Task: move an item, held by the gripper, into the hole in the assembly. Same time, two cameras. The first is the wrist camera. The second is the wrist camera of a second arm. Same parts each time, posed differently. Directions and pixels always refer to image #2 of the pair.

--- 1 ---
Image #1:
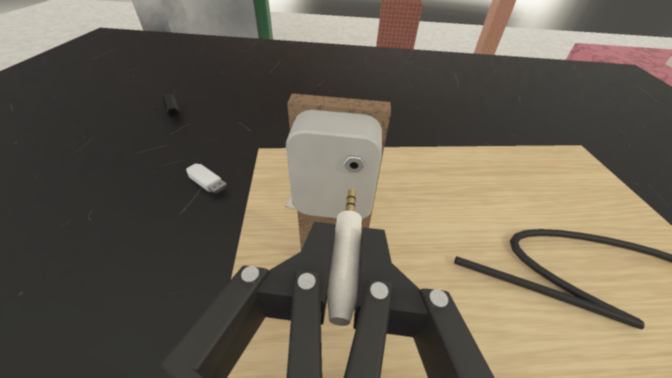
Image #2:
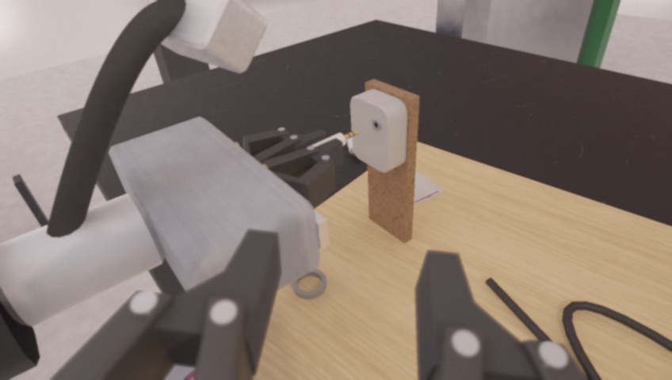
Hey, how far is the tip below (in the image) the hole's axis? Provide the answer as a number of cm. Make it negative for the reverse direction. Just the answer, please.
-0.1
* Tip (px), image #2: [357, 131]

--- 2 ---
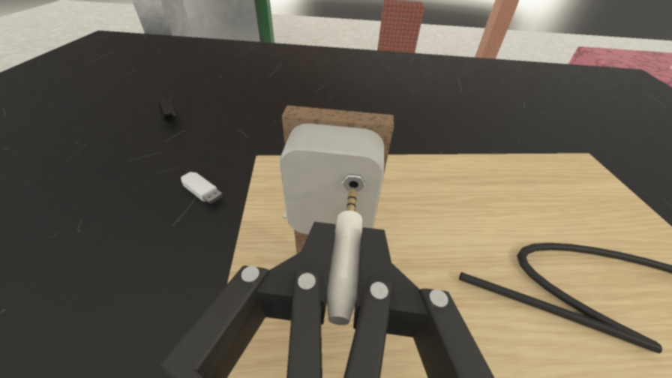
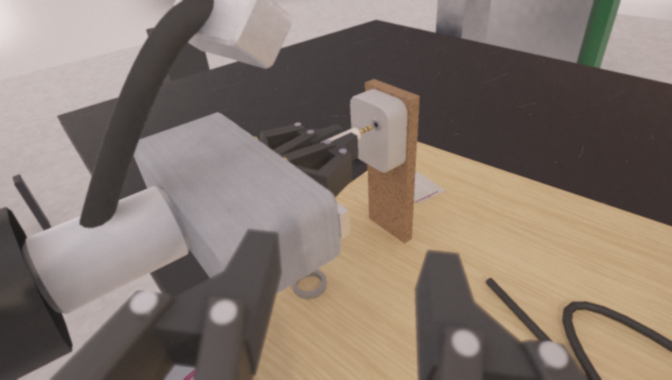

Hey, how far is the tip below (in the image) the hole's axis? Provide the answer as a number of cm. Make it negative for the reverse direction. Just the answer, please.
0.0
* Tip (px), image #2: [371, 126]
